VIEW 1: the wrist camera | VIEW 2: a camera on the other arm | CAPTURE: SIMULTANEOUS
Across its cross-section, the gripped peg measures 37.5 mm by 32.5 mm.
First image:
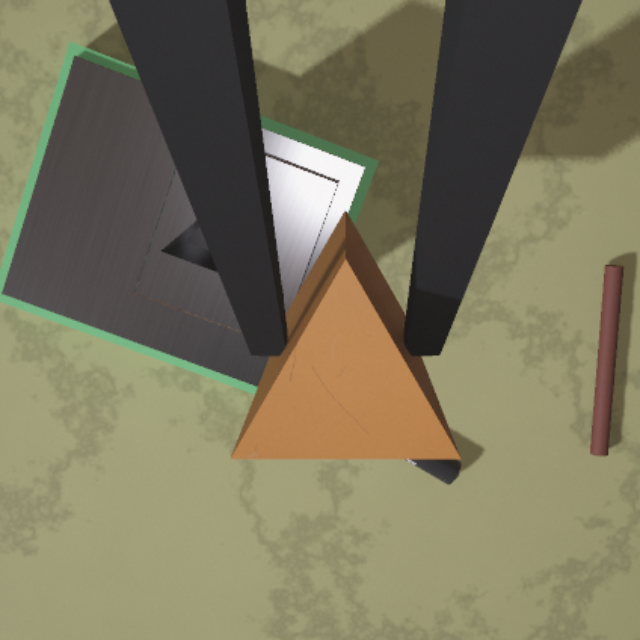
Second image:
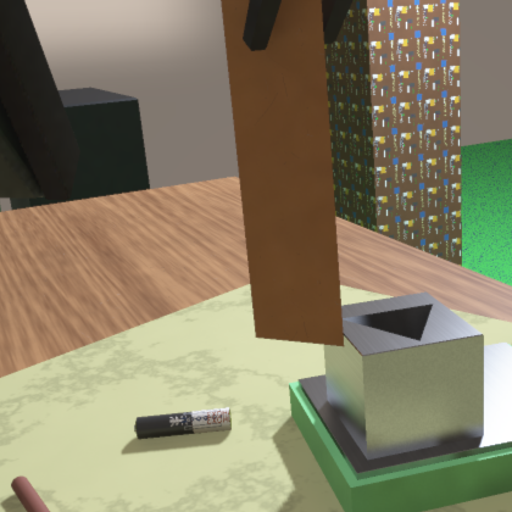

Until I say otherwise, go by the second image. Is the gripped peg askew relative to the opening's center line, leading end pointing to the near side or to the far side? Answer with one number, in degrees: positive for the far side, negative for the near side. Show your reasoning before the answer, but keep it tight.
If it were straight, the gripped peg would be seen about 68° from end-on
It's seen about 69° from end-on
Its tail end leans 69 - 68 = 1° to the far side, so its leading end points to the near side
Answer: -1
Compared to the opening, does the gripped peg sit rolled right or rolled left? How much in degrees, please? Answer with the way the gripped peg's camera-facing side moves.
21° right
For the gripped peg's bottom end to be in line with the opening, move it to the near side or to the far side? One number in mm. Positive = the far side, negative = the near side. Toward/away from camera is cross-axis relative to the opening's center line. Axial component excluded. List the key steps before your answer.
Leading end at (310, 331), opening at (397, 320)
Gap along the axis ≈ 1.6 mm
Pushed straight in, it lands at (310, 335)
Its miss has a component of 10.4 px to the near side
Scale that way ≈ 0.92 px/mm
Offset = 10.4 / 0.92 = 11.3 mm
Answer: +11.3
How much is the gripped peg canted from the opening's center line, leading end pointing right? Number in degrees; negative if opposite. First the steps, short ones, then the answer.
Leading end at (310, 331)
50 mm back along its center line: (300, 207)
If it were straight, that would be at (301, 208)
The difference has a component of 0.7 px left
At about 2.66 px/mm, that's 0.7 / 2.66 = 0.3 mm
Its tail end leans asin(0.3 / 50) = 0° that way
Answer: 0
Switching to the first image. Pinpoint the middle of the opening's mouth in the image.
(235, 238)
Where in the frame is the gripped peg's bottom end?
(345, 278)
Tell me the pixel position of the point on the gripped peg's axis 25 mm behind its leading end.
(345, 289)
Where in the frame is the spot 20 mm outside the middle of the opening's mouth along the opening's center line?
(226, 244)
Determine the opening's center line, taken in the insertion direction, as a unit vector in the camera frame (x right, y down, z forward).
[0.00, -0.19, 0.98]
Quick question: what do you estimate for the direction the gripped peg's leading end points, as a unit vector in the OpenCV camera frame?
[0.00, -0.20, 0.98]
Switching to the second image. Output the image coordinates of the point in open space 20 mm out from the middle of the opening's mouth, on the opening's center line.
(395, 273)
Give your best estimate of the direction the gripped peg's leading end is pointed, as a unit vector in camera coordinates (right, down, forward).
[0.07, 0.95, 0.32]
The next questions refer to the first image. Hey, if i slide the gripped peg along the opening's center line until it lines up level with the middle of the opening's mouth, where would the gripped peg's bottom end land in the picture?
(345, 277)
